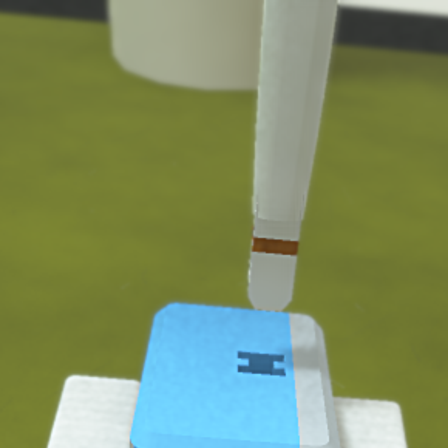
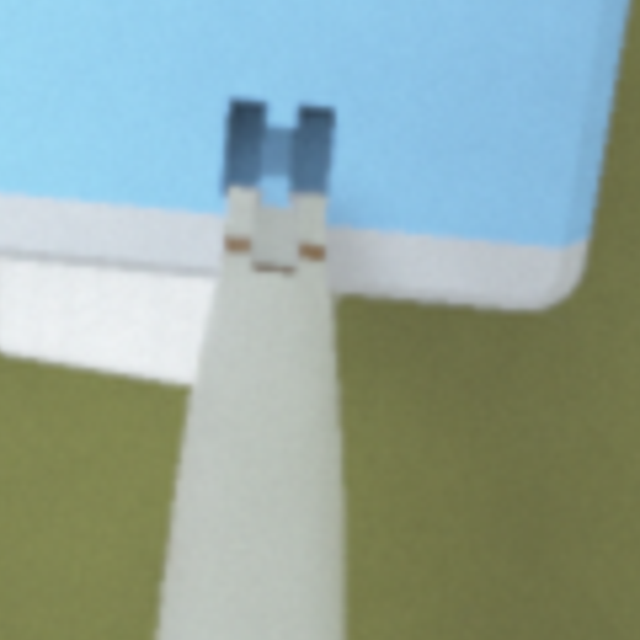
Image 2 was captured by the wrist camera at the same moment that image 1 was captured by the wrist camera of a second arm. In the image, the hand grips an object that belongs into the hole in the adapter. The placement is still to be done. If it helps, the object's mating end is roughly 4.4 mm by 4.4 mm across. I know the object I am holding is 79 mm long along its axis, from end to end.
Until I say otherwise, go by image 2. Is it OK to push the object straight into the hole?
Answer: Yes. It's lined up and straight, so guide it straight in.
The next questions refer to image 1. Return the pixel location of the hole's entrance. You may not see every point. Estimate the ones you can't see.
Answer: [261, 363]
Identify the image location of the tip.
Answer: [267, 305]
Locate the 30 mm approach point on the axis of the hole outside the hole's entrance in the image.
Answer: [294, 62]
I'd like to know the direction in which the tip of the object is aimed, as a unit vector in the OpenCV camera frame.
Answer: [-0.11, 0.85, 0.51]
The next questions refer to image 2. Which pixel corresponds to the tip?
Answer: [274, 219]
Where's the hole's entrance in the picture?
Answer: [277, 153]
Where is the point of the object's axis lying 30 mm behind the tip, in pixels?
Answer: [253, 582]
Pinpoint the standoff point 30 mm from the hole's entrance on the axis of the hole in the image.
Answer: [258, 492]
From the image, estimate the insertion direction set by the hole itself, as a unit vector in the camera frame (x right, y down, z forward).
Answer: [0.03, -0.64, 0.77]
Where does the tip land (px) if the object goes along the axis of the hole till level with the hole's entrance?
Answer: [277, 153]
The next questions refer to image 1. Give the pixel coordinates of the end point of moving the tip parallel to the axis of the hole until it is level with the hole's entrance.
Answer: [261, 363]
